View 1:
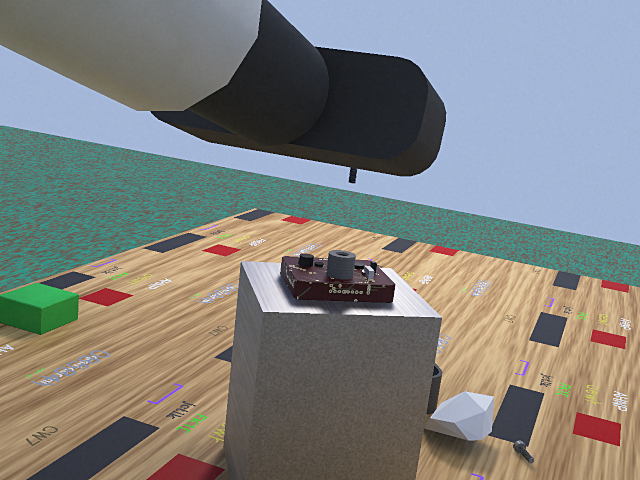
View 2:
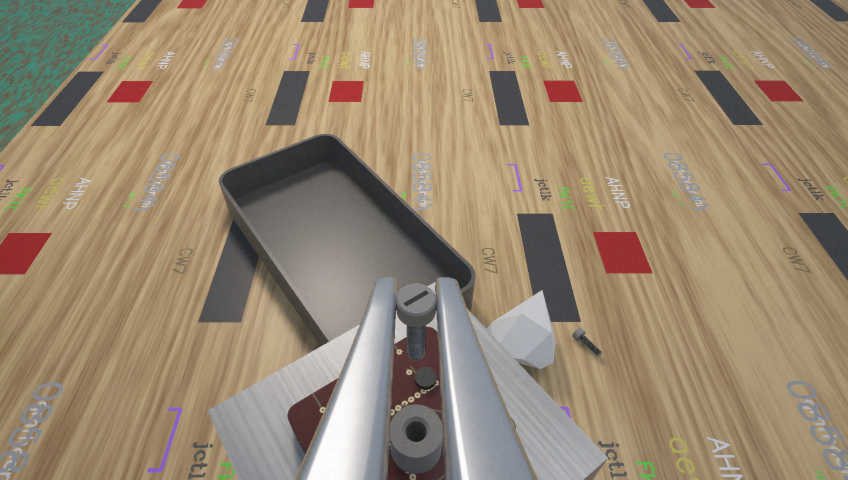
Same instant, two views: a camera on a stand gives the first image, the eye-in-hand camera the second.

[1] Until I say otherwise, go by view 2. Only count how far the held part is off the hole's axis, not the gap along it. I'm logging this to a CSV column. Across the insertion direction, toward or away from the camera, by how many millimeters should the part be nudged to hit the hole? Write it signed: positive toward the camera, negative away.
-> 1
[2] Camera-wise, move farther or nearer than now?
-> Nearer
